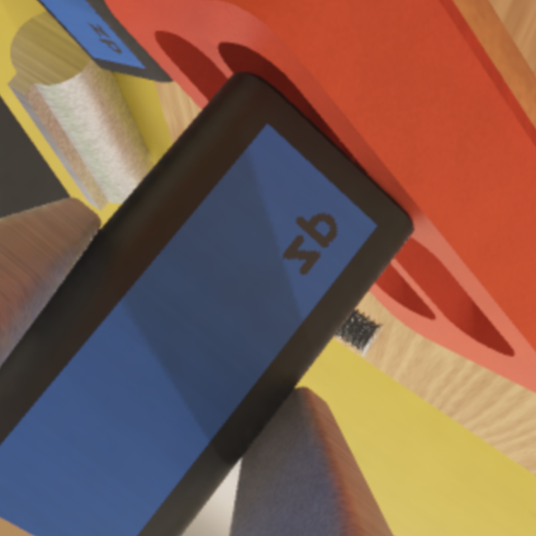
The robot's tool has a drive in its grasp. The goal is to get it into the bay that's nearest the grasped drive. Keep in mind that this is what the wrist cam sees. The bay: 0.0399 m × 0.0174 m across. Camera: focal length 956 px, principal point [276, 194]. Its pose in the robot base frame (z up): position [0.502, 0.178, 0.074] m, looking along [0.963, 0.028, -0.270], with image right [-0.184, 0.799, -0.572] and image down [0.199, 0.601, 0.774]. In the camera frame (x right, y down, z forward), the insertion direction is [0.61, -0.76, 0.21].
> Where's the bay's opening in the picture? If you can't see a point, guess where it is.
[309, 133]
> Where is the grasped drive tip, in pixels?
[325, 151]
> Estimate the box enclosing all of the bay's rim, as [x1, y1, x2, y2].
[218, 41, 395, 215]
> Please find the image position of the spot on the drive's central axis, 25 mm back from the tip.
[223, 278]
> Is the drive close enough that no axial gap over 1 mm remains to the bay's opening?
Yes
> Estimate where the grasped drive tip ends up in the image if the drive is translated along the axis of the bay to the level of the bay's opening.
[328, 148]
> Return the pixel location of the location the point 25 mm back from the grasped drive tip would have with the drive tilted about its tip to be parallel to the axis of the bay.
[223, 279]
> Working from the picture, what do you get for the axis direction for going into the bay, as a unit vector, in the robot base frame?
[-0.06, 0.04, -1.00]
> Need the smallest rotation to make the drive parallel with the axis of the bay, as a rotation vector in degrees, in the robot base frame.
[0, 0, 0]
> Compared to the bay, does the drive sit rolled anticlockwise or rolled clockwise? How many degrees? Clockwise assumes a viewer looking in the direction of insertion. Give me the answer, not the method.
19° anticlockwise
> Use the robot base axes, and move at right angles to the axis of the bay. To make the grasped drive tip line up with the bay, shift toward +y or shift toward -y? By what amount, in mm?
3.7 mm -y
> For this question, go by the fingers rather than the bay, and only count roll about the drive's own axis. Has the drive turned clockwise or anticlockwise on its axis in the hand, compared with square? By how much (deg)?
7° clockwise
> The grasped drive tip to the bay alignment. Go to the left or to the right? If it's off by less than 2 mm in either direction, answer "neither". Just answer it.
Left
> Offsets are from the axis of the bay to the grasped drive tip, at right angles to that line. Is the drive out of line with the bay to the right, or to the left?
right
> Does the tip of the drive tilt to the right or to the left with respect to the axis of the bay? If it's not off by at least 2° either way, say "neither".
neither
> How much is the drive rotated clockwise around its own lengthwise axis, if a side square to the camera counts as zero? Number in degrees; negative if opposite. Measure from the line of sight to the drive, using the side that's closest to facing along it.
15
